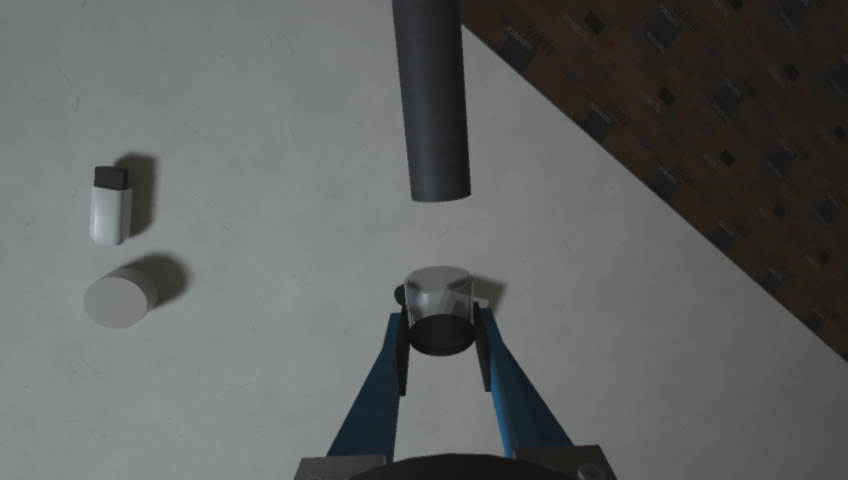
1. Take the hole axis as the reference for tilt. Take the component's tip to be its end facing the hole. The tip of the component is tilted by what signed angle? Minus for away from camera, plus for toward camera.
+2°
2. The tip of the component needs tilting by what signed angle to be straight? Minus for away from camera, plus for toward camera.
-2°
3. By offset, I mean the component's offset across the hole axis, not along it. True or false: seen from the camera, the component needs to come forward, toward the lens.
True
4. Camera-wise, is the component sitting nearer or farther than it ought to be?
farther
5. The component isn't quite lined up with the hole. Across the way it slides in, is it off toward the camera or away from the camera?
away
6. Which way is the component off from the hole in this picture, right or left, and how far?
Right, 3 mm
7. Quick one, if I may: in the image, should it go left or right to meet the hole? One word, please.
left
